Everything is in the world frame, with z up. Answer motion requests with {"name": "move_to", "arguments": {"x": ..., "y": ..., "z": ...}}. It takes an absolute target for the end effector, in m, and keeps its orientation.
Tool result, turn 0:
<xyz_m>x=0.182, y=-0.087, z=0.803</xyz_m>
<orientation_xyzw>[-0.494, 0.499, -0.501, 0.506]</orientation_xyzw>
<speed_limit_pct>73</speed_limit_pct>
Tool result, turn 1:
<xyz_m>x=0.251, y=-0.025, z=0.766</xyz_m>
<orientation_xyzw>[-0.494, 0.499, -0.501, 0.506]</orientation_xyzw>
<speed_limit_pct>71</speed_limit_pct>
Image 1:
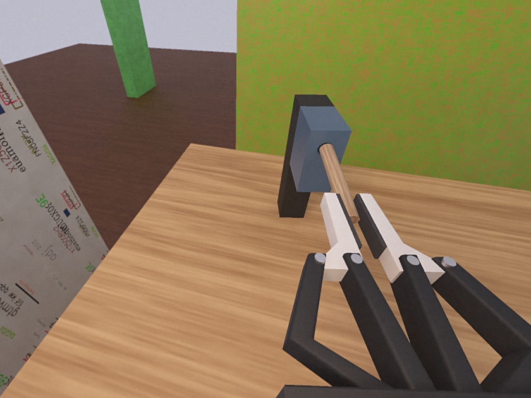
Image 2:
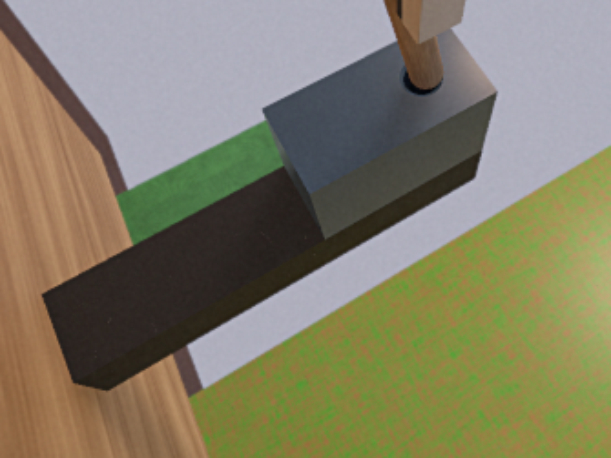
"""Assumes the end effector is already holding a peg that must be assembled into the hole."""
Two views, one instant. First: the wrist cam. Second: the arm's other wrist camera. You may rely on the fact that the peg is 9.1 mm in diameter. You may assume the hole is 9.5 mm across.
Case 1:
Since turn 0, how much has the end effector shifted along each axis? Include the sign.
x=0.069, y=0.062, z=-0.037
